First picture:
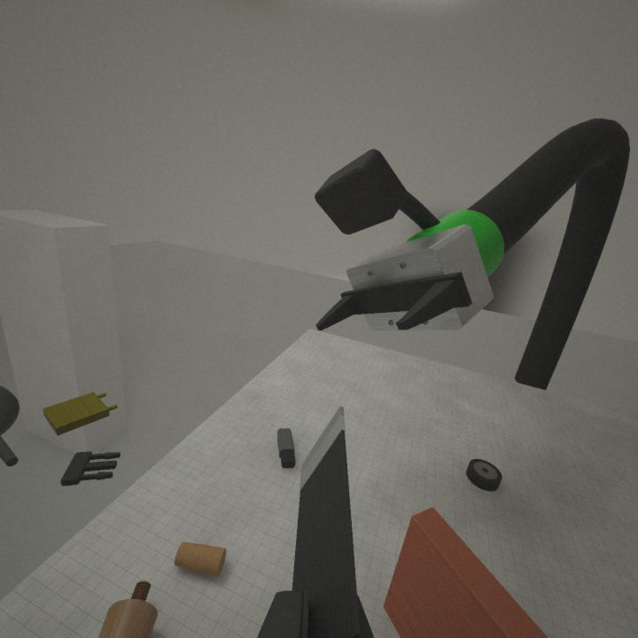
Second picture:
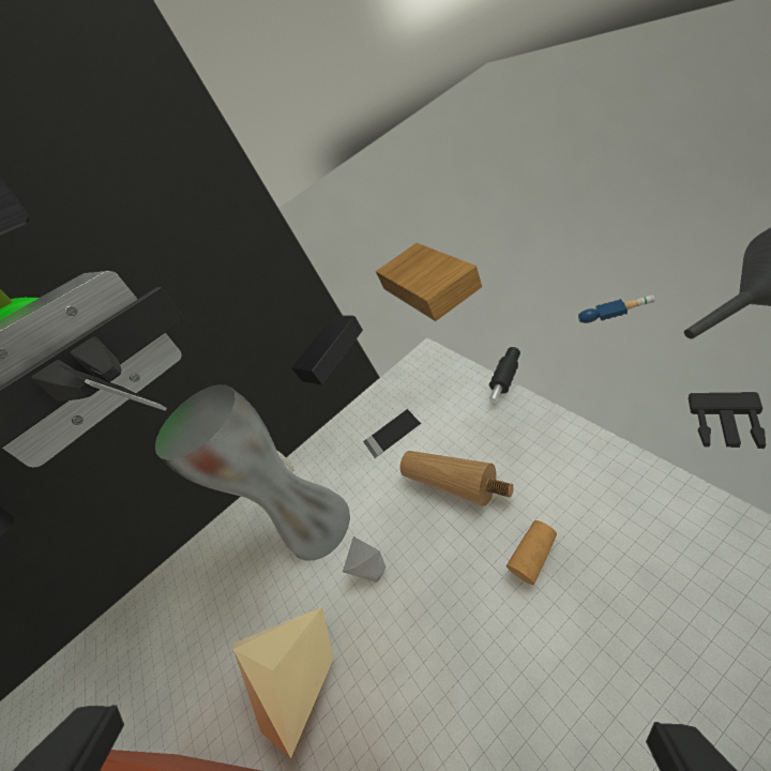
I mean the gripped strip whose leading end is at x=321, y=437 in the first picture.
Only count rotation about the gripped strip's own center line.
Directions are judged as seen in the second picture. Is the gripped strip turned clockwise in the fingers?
No
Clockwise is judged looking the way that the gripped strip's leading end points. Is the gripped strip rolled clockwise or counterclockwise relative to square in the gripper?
Clockwise
